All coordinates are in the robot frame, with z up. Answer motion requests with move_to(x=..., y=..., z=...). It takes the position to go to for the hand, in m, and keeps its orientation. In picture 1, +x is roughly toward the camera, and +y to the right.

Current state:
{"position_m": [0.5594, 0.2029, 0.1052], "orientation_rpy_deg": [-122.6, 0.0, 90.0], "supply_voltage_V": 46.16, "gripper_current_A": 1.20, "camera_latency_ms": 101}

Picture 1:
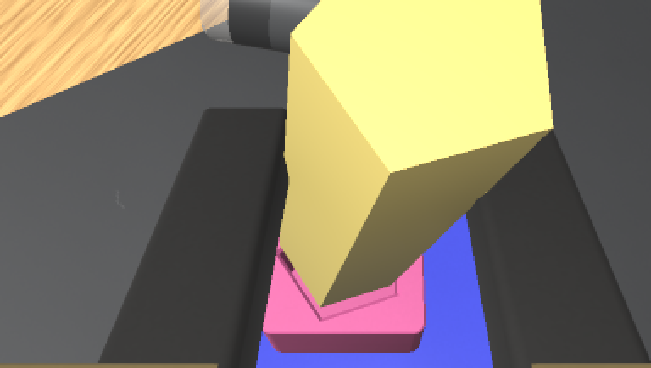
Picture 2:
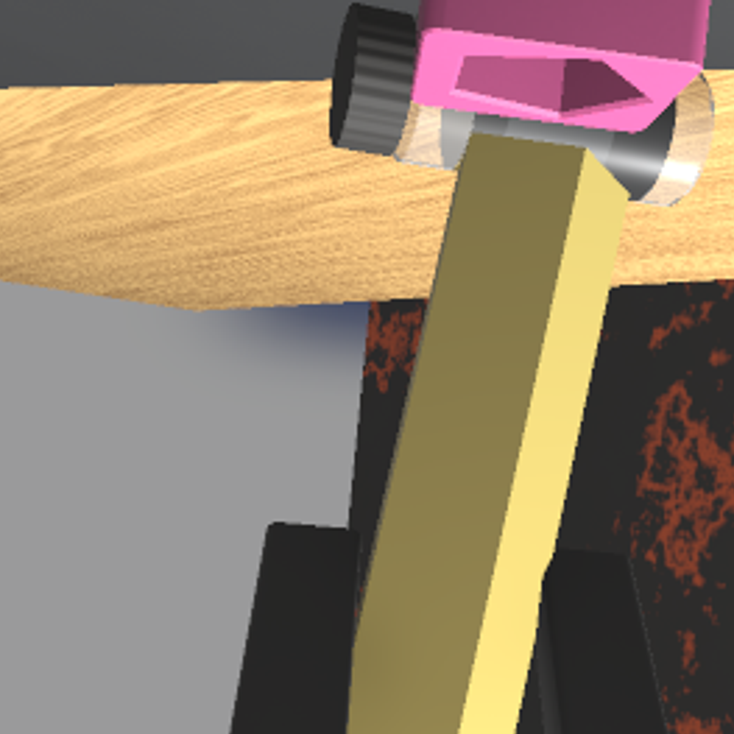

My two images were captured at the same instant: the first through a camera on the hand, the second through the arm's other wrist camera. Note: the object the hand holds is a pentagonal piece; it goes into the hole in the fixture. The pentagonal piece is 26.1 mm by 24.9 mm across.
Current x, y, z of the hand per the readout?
[0.5594, 0.2029, 0.1052]
